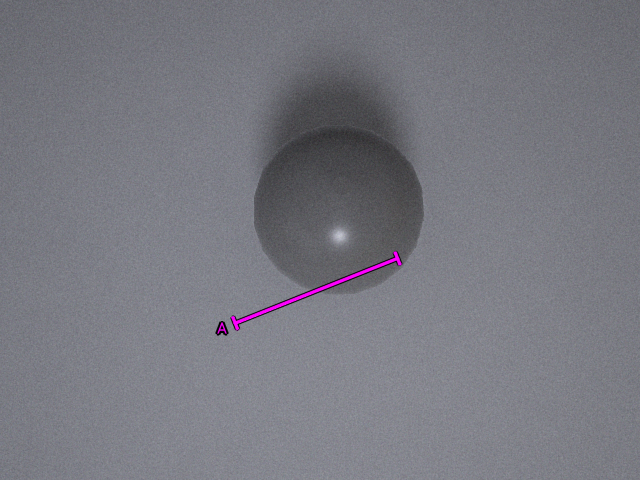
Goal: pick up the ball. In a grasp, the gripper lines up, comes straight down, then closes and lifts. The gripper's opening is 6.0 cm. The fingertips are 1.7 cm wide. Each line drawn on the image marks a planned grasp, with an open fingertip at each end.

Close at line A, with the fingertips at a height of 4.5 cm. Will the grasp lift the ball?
No.
